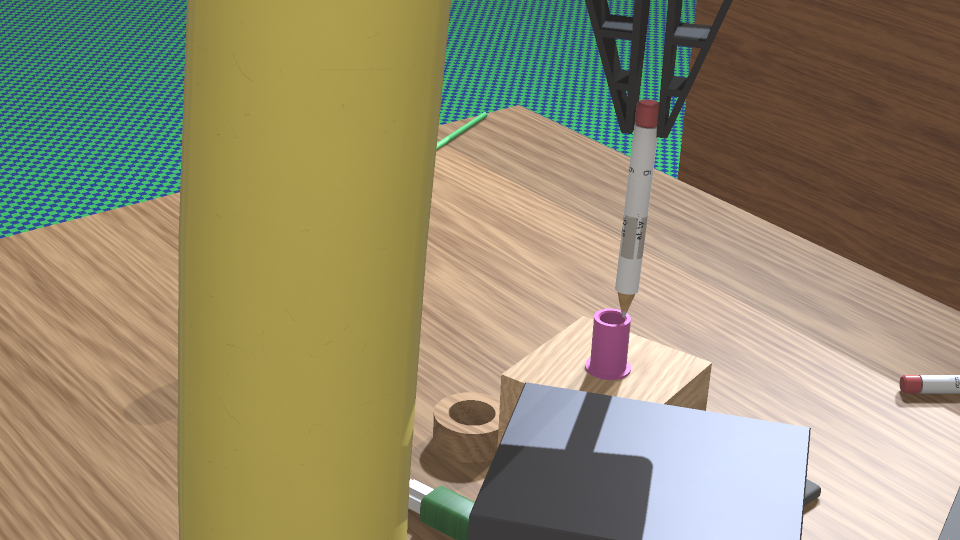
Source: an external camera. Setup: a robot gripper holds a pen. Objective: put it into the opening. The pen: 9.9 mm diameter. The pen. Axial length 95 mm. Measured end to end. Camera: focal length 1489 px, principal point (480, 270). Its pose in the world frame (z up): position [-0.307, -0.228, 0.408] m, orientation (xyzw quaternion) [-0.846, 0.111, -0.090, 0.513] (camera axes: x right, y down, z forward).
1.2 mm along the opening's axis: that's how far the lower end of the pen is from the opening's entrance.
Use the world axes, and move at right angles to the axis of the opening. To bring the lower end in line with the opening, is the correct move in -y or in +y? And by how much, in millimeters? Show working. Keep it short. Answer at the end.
Move right ≈ -4.6 mm, along [0.92, -0.40, 0.00]
Move away from the camera ≈ 0.9 mm, along [0.40, 0.92, 0.00]
y: -4.6 × -0.4 + 0.9 × 0.92 = 2.7 mm
Answer: 2.7 mm +y

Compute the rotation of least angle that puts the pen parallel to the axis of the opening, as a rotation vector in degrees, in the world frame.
[3, -3, 0]

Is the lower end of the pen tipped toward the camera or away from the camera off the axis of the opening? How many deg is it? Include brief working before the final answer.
Lower end at (623, 317)
50 mm back along its center line: (636, 206)
If it were straight, that would be at (633, 209)
The difference has a component of 3.3 px away from the camera
At about 1.01 px/mm, that's 3.3 / 1.01 = 3.3 mm
Its back end leans asin(3.3 / 50) = 4° that way, so its lower end points toward the camera
Answer: 4° toward

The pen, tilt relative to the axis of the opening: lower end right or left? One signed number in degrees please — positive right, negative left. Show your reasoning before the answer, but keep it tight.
Lower end at (623, 317)
50 mm back along its center line: (636, 206)
If it were straight, that would be at (633, 209)
The difference has a component of 3.0 px right
At about 2.46 px/mm, that's 3.0 / 2.46 = 1.2 mm
Its back end leans asin(1.2 / 50) = 1° that way, so its lower end points left
Answer: -1

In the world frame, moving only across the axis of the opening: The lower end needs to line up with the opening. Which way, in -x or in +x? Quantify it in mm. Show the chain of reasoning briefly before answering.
Move right ≈ -4.6 mm, along [0.92, -0.40, 0.00]
Move away from the camera ≈ 0.9 mm, along [0.40, 0.92, 0.00]
x: -4.6 × 0.92 + 0.9 × 0.4 = -3.9 mm
Answer: 3.9 mm -x

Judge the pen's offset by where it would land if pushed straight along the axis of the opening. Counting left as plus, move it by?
4.6 mm

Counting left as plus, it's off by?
-4.6 mm

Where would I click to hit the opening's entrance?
(612, 317)

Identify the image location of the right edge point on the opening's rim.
(625, 318)

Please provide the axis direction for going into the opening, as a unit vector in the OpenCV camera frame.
[-0.04, 0.89, 0.46]

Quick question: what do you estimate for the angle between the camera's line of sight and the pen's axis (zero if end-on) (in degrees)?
65

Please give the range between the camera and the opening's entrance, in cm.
63.3 cm

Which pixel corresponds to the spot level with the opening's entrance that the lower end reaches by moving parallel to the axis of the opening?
(623, 319)

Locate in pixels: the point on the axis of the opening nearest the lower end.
(612, 314)
